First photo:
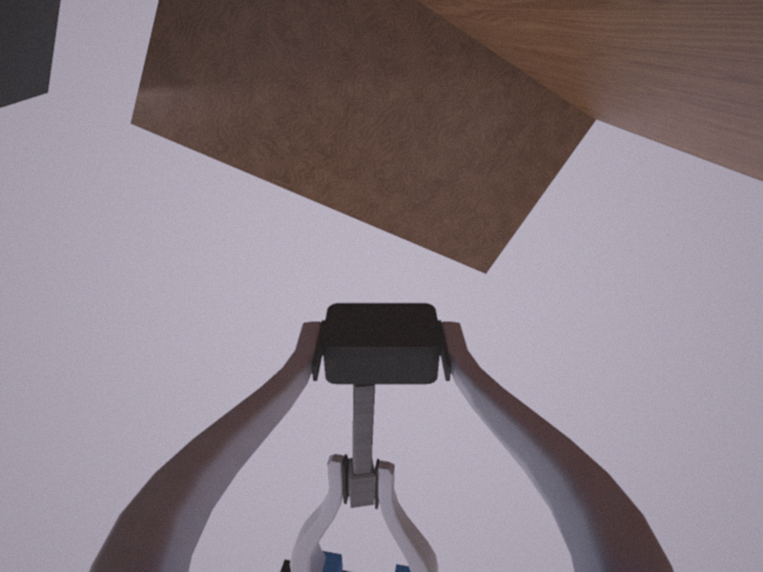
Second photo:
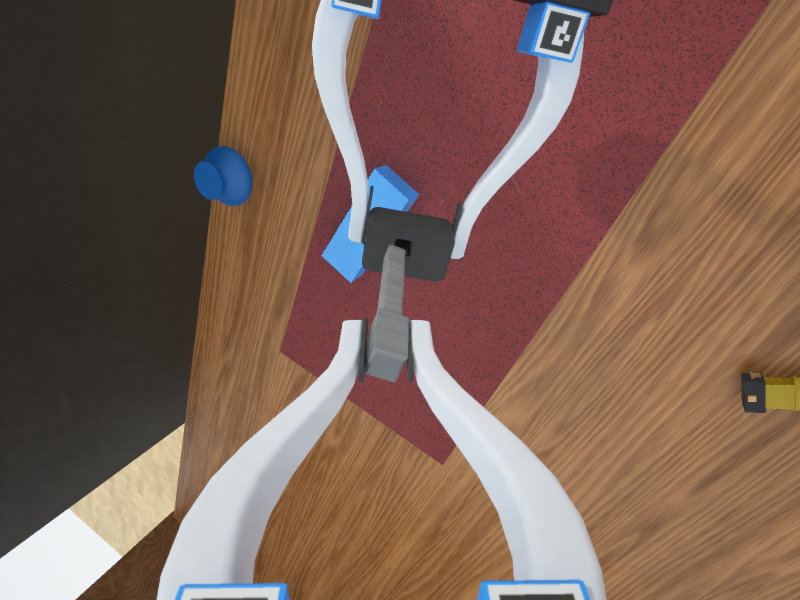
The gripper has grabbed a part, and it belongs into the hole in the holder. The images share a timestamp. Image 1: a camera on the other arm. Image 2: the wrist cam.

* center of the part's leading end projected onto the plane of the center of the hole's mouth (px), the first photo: x=363, y=365
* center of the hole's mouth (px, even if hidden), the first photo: x=374, y=365
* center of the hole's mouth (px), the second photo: x=403, y=247
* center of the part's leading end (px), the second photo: x=394, y=254
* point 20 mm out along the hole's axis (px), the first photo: x=374, y=402
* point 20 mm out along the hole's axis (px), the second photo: x=403, y=270
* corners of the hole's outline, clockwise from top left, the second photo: x=395, y=238, x=414, y=241, x=410, y=257, x=392, y=254
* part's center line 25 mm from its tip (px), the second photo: x=392, y=283
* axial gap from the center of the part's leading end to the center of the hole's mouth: 7 mm
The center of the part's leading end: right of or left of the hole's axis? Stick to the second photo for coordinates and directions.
left
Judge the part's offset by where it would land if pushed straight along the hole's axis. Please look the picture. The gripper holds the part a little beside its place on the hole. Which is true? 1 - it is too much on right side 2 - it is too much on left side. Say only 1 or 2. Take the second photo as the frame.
2
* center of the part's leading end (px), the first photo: x=364, y=379
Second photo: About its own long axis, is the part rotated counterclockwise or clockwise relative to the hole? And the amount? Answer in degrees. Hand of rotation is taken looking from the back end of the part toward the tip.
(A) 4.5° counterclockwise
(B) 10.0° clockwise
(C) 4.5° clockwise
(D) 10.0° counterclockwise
B
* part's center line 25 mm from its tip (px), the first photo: x=362, y=424
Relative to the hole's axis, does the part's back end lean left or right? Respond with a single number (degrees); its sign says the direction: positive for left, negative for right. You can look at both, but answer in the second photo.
2.1
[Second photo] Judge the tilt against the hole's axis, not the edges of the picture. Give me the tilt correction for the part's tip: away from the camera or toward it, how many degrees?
Toward the camera, 1.7°
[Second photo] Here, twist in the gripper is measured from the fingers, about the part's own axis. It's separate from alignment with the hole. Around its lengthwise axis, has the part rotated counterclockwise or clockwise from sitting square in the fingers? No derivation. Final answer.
clockwise
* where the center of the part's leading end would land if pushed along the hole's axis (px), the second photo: x=394, y=246
